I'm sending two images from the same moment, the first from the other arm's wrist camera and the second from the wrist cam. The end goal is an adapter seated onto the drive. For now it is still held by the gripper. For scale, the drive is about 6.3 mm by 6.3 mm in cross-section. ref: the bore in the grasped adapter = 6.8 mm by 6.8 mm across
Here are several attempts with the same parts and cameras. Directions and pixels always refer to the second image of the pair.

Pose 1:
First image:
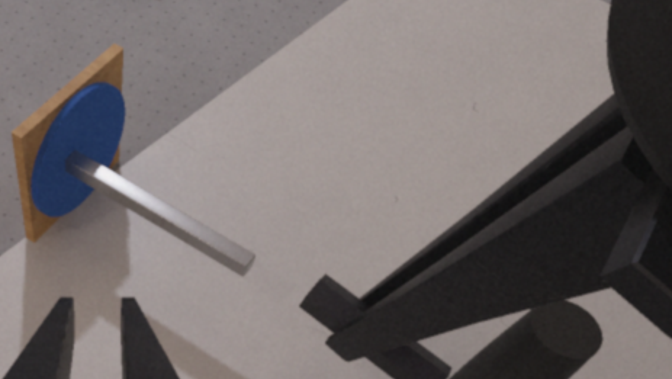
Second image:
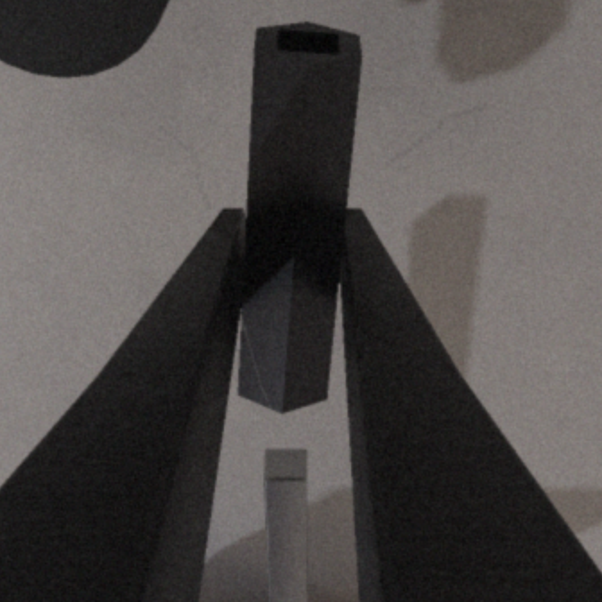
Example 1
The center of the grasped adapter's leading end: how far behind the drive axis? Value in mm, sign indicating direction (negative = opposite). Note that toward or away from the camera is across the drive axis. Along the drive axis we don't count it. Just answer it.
-6
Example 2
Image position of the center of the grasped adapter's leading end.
(282, 383)

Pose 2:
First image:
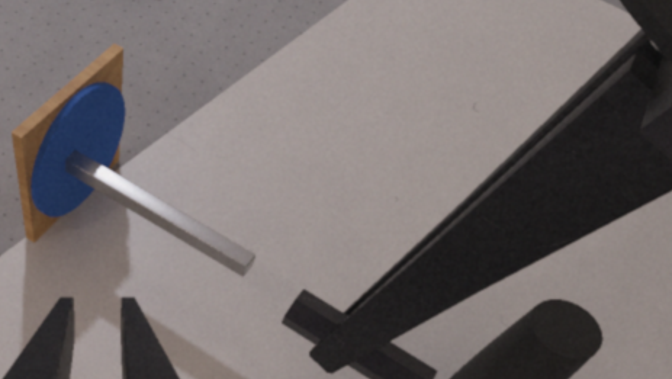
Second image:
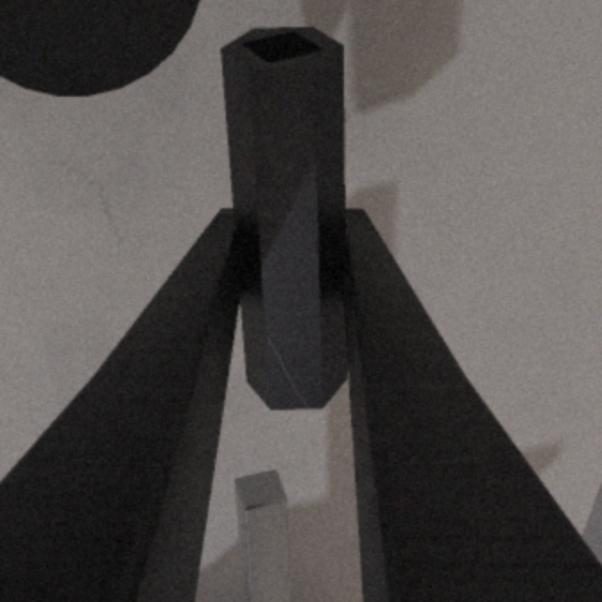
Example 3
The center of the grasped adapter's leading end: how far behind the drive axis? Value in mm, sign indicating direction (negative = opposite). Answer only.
+1
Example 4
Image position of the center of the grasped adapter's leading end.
(297, 382)

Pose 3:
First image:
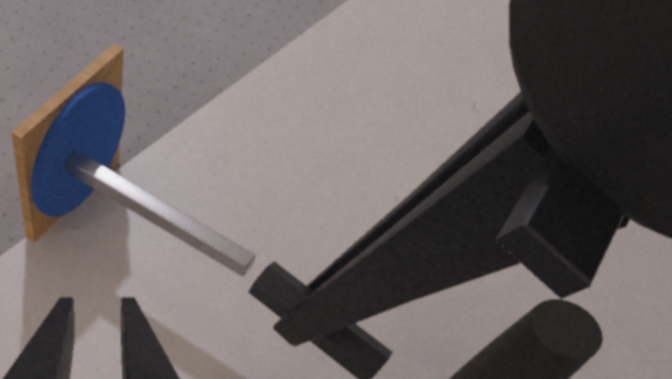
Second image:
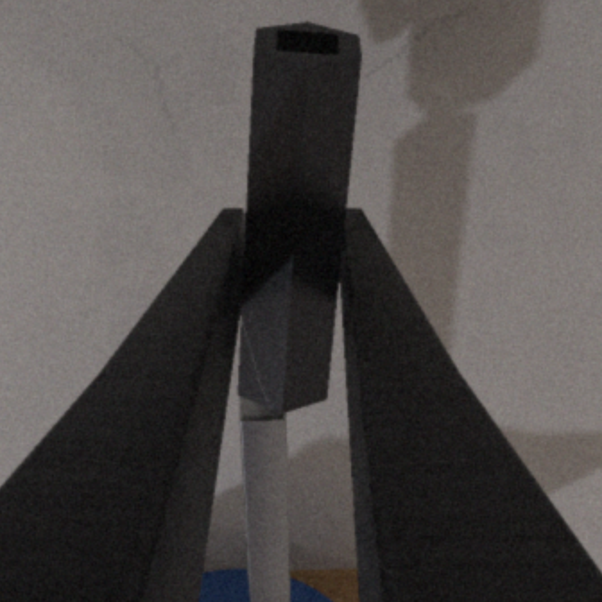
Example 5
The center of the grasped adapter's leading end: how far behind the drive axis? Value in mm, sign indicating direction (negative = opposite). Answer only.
-2
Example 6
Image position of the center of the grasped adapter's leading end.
(282, 383)

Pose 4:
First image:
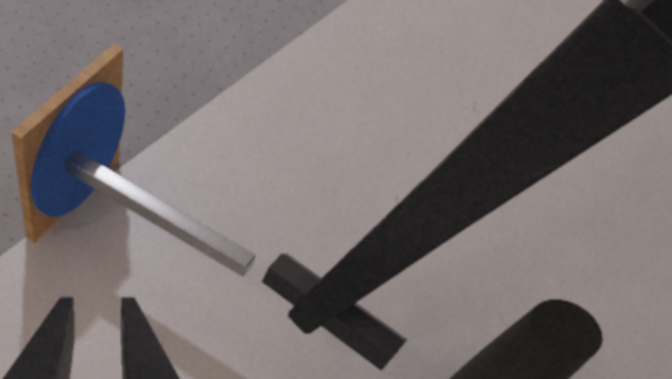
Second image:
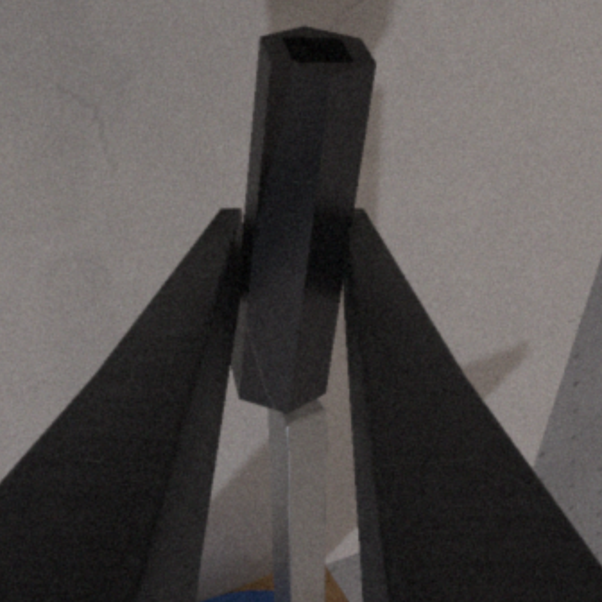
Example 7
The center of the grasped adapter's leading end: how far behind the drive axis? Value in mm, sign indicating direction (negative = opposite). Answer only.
-3
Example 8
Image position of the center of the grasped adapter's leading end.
(277, 381)

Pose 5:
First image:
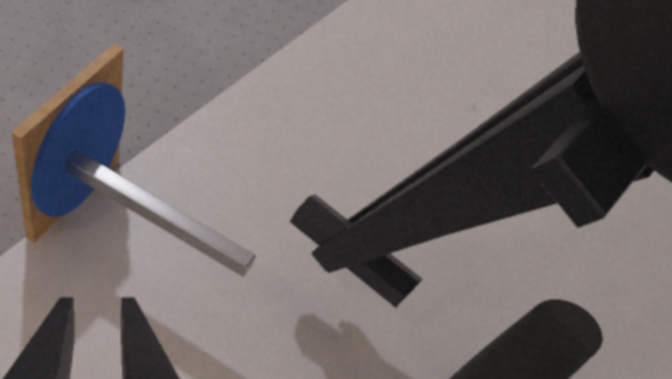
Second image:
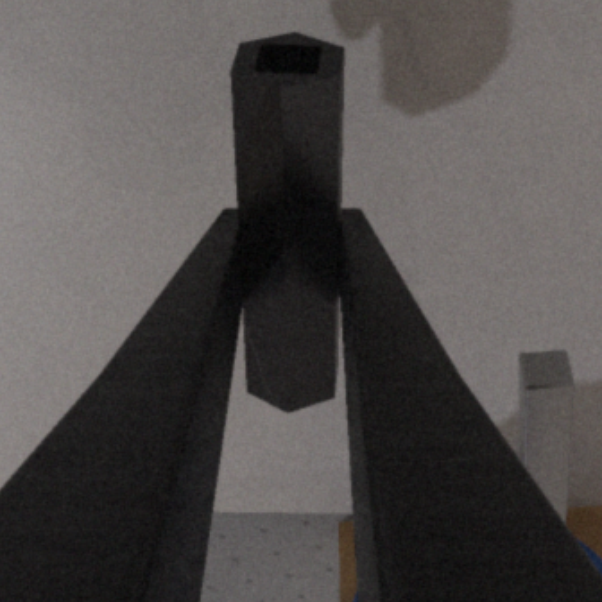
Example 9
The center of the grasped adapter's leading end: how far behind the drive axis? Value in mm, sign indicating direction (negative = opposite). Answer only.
0
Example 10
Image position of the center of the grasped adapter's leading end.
(293, 379)
